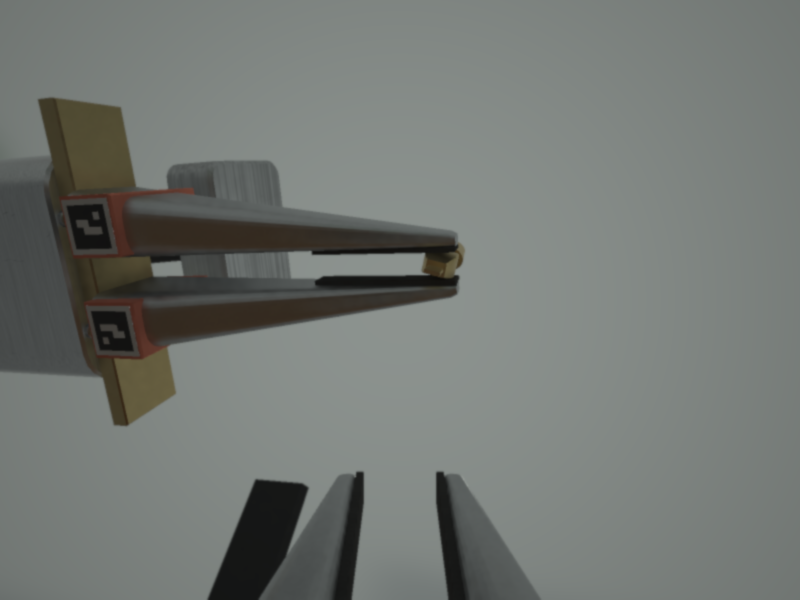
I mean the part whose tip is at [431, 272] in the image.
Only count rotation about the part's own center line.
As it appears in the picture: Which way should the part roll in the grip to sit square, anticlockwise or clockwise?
anticlockwise

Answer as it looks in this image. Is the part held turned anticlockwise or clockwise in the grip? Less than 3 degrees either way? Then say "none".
clockwise

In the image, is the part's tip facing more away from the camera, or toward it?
toward

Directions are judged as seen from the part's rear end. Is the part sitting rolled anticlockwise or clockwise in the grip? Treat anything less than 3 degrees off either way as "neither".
anticlockwise
